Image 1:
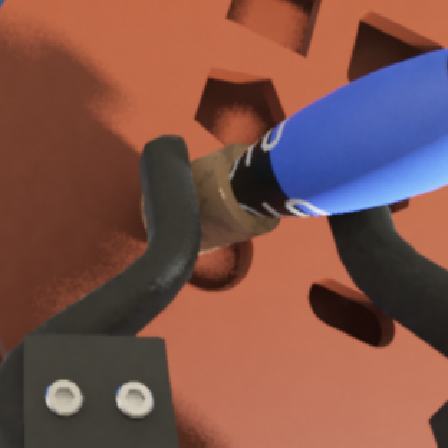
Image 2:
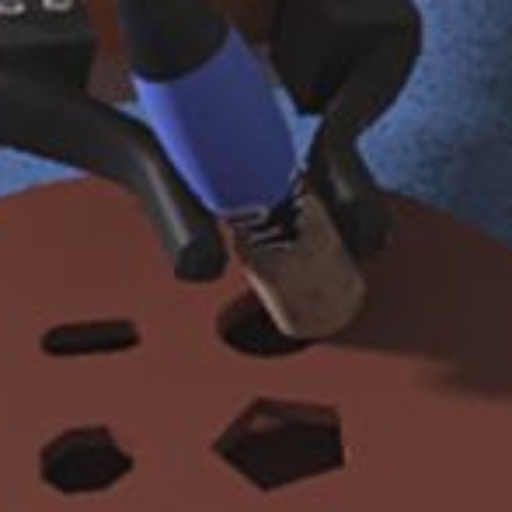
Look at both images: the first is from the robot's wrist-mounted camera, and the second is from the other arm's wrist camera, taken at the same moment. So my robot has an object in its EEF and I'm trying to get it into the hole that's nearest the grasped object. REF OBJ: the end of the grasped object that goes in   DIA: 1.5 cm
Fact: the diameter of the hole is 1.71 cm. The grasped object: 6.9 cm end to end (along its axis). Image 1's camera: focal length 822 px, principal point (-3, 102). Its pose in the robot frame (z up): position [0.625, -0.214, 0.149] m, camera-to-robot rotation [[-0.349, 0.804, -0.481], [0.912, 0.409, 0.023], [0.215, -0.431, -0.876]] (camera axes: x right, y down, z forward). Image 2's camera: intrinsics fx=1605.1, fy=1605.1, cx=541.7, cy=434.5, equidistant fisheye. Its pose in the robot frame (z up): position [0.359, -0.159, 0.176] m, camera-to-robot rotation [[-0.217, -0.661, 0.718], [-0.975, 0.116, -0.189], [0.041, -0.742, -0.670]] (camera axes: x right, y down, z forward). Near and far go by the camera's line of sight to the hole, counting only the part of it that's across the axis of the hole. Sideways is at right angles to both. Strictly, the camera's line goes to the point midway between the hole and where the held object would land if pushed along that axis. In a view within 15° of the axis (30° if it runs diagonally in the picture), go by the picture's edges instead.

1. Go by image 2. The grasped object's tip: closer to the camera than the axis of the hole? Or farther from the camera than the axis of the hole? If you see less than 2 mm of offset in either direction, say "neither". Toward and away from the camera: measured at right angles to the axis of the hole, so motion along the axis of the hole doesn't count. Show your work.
Image 2: leading end at (320, 303), hole at (272, 321)
Image 1: leading end at (171, 217), hole at (205, 240)
Let g be the gap along the axis, d the offset away from image 2's camera, and s the offset to the right in image 2
s ≈ 7.7 mm
In image 2 it looks 2.1 mm out along the axis: 0.79 g + 0.61 d - 0.01 s = 2.1
In image 1 it looks -2.5 mm out along the axis: 0.52 g - 0.72 d - 0.47 s = -2.5
Solving: g = 2.5 mm, d = 0.3 mm
Answer: neither

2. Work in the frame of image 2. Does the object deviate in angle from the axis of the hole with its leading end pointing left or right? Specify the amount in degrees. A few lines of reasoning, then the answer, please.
Leading end at (320, 303)
50 mm back along its center line: (194, 72)
If it were straight, that would be at (306, 21)
The difference has a component of 114.6 px left
At about 7.19 px/mm, that's 114.6 / 7.19 = 15.9 mm
Its tail end leans asin(15.9 / 50) = 19° that way, so its leading end points right
Answer: Right, 19°

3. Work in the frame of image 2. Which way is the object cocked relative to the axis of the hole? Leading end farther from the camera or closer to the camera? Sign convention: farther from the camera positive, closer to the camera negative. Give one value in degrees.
+9

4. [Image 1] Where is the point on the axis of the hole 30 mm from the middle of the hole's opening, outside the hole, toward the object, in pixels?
(295, 181)

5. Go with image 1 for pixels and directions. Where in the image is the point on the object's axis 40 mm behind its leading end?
(375, 140)

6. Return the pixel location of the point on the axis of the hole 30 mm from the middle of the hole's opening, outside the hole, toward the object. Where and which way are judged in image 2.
(260, 161)

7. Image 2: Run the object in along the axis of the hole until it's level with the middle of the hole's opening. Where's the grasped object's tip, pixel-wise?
(321, 316)

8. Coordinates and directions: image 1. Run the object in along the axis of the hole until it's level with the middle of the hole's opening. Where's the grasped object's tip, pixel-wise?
(165, 221)

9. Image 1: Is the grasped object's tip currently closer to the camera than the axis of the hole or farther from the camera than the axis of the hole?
Closer

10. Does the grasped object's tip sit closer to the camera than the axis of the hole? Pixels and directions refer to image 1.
Yes
